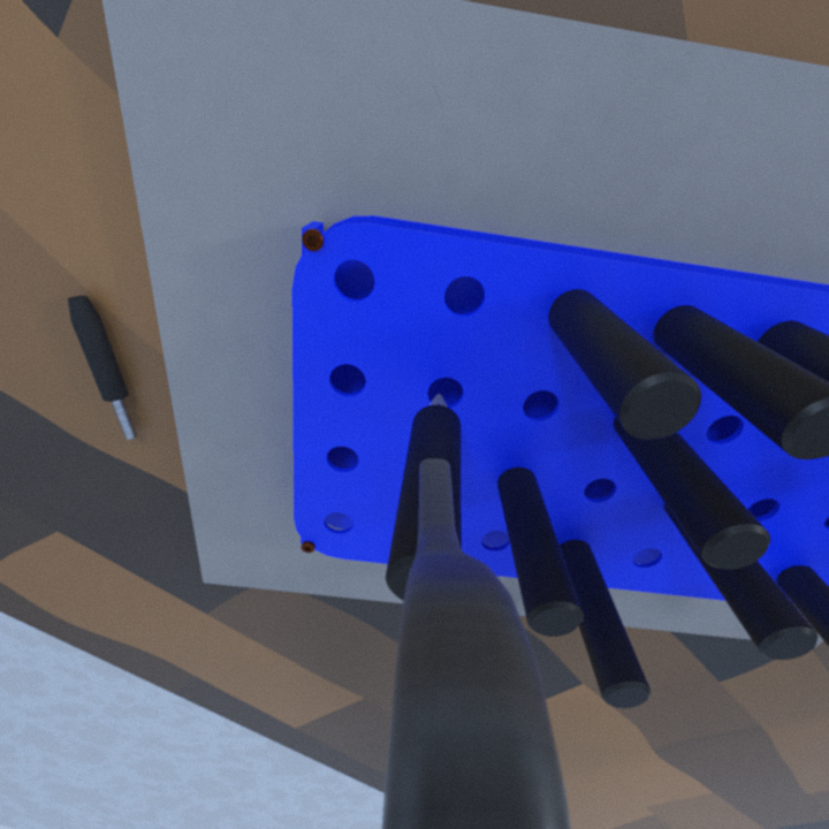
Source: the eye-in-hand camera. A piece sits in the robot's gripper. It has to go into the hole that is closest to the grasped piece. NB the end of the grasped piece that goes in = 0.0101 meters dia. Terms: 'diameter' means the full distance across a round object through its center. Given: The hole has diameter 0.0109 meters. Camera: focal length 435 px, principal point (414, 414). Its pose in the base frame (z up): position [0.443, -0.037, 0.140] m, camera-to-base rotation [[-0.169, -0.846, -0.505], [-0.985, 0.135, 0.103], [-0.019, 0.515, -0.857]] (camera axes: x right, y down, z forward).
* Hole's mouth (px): (445, 393)
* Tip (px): (438, 397)
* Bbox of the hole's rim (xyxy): [427, 377, 463, 409]
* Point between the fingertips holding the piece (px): (432, 510)
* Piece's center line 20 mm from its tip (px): (435, 433)
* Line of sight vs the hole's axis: 28.4°
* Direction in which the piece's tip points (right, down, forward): [0.09, -0.51, 0.85]
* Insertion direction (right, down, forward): [0.02, -0.52, 0.86]
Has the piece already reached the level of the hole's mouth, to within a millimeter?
Yes
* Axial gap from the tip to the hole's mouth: 0.2 mm
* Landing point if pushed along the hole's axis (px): (438, 397)
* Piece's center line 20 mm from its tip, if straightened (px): (441, 434)
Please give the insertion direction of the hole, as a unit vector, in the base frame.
[0.00, 0.00, -1.00]
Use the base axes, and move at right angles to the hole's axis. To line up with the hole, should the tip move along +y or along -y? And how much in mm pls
2.1 mm -y
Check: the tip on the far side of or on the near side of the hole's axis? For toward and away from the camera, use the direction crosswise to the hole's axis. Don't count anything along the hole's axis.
Far side
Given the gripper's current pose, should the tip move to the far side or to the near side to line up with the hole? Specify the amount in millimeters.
1.0 mm to the near side
